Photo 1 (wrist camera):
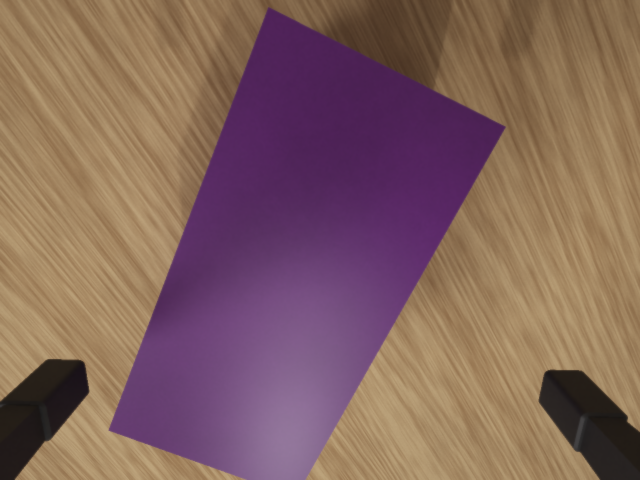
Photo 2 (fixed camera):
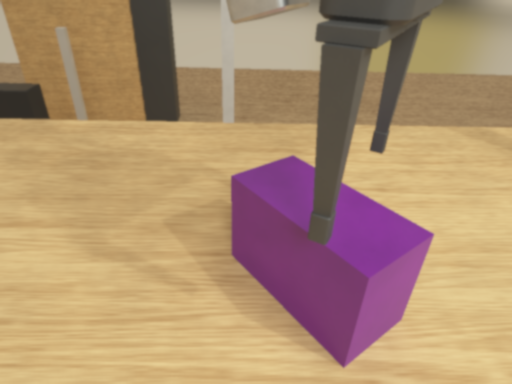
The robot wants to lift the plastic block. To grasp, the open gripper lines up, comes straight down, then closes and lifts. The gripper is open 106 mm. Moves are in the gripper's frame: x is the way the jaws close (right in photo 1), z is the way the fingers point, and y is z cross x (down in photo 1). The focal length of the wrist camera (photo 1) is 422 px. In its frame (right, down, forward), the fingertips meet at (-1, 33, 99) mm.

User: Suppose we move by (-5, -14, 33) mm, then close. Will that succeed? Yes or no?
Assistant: Yes

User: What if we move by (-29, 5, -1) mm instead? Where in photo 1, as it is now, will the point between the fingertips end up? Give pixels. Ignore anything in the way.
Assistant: (193, 399)
